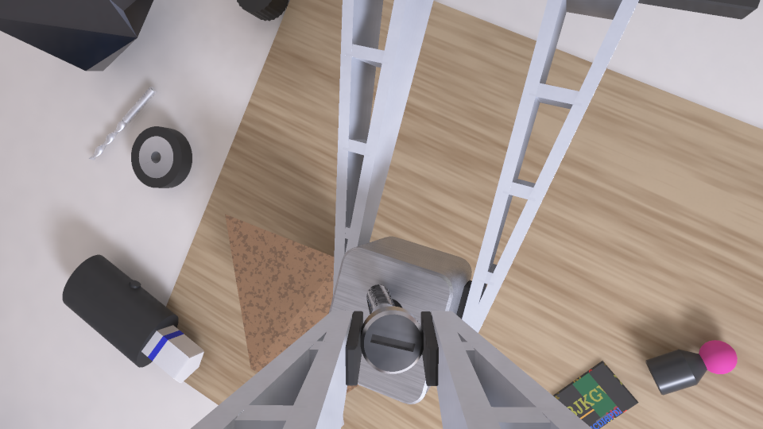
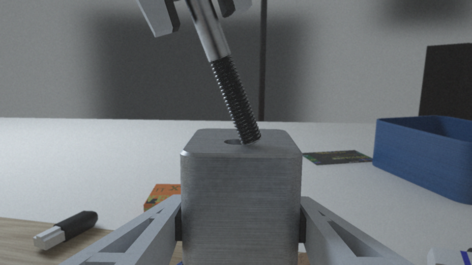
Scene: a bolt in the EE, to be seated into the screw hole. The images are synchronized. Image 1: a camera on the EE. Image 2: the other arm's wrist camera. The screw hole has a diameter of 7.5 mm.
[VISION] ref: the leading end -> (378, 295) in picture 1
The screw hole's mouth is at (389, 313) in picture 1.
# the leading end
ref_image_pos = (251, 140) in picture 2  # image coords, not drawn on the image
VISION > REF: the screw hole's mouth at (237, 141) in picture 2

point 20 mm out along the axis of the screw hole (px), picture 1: (362, 334)
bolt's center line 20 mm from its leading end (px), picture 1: (383, 313)
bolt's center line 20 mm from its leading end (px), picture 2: (224, 68)
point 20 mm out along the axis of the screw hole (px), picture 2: (238, 67)
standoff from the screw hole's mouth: 1 mm
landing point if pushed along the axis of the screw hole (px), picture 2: (251, 144)
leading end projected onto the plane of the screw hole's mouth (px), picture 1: (379, 294)

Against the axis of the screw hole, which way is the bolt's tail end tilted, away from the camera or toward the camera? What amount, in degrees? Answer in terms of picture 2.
7° toward

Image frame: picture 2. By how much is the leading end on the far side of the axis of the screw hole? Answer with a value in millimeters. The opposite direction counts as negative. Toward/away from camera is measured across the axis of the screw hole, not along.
-4

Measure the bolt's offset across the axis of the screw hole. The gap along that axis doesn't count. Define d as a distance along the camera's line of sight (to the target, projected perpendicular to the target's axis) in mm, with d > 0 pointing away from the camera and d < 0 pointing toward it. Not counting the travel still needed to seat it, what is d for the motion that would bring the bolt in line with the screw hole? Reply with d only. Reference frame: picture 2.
4

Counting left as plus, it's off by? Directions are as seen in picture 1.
3 mm
